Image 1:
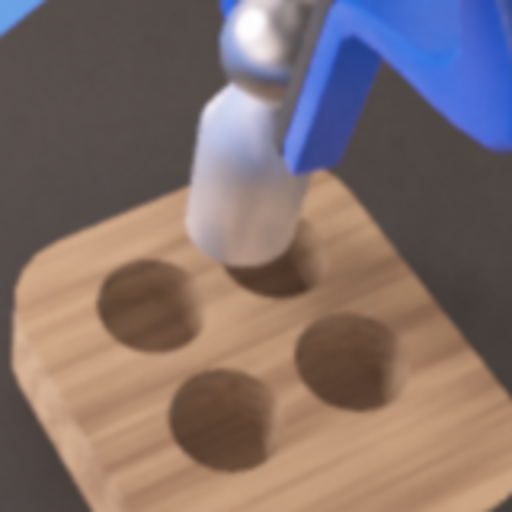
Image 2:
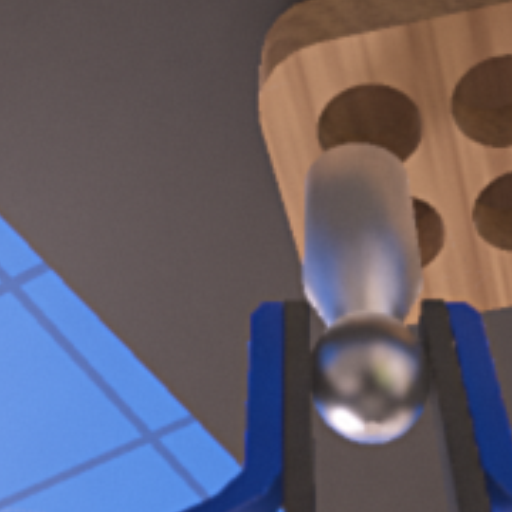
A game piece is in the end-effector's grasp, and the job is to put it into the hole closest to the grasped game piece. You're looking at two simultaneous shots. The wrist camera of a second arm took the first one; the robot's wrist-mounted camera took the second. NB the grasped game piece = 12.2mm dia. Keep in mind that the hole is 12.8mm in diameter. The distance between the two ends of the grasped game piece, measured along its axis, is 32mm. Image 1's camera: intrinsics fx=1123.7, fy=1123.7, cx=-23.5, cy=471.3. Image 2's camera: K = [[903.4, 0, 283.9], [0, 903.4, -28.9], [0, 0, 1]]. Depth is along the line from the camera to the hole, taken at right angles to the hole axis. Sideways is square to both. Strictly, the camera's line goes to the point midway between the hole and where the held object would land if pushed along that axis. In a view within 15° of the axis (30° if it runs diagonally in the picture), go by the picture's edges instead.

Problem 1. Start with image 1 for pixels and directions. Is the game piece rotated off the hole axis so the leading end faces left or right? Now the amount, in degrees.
right, 3.7 degrees

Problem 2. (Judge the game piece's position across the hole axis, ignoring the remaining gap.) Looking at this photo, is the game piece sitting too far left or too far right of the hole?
It's sitting too far left.

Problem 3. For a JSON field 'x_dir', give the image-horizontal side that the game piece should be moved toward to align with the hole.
right

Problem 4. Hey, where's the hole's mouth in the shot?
(273, 252)

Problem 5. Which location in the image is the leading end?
(240, 224)

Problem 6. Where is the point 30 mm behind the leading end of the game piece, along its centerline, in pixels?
(287, 17)

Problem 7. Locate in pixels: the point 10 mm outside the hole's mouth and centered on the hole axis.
(294, 198)

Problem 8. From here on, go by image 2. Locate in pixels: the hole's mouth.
(369, 129)

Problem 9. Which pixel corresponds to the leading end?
(356, 182)

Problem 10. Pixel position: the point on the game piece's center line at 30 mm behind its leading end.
(371, 405)

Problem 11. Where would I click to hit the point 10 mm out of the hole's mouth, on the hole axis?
(377, 179)

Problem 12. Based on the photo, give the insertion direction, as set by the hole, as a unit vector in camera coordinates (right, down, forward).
[0.00, -0.39, 0.92]

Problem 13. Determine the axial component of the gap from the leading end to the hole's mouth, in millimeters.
4.4 mm

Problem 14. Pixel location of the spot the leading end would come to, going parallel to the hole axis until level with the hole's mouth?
(354, 160)

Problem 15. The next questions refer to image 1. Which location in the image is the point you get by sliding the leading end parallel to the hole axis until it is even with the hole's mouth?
(232, 247)

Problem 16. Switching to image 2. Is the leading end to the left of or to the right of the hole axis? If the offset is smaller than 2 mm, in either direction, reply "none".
left
